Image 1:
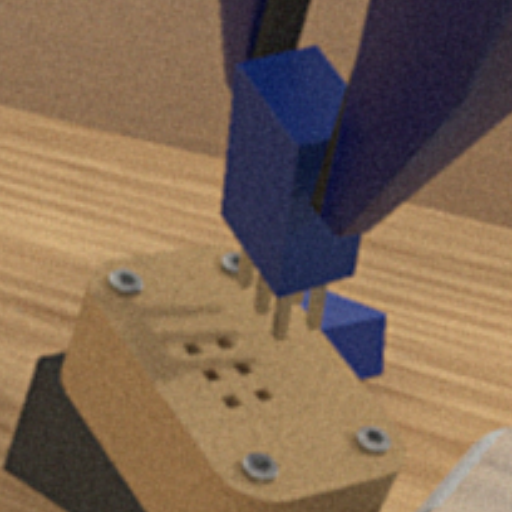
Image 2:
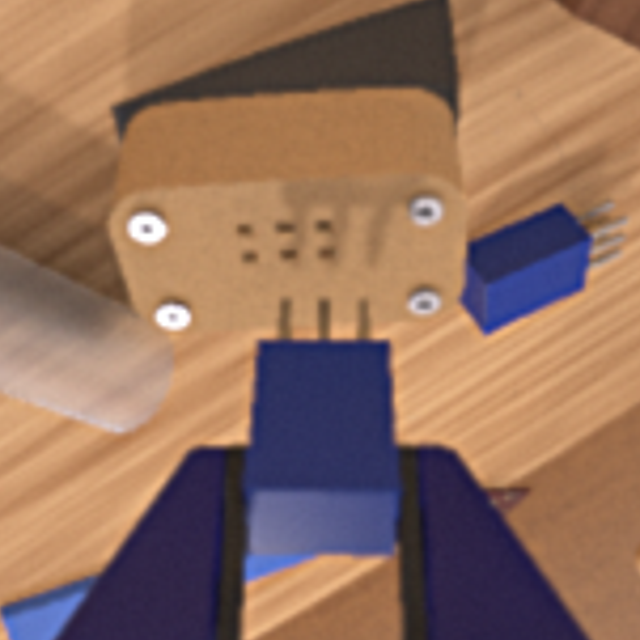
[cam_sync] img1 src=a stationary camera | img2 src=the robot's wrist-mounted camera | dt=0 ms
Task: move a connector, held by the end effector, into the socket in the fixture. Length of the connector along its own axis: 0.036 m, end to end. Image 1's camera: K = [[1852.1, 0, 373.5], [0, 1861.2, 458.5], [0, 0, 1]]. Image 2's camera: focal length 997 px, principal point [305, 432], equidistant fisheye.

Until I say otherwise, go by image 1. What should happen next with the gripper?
Swing the connector's tail end 9° right and 10° to the far side, pivoting on its tip. Twist it 4° counterclockwise, as seen from its tail end. Shift the connector 3 mm left and 9 mm to the near side. Then slide it straight in.
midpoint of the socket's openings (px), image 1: [227, 370]
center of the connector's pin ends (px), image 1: [278, 305]
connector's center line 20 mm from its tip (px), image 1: [293, 193]
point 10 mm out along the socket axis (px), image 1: [249, 313]
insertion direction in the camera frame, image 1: [-0.33, 0.69, 0.64]
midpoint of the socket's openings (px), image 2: [286, 243]
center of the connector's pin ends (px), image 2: [324, 318]
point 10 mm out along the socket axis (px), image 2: [285, 302]
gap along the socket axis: 6 mm
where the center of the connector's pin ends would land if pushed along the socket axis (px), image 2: [324, 285]
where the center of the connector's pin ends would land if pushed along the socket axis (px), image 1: [265, 338]
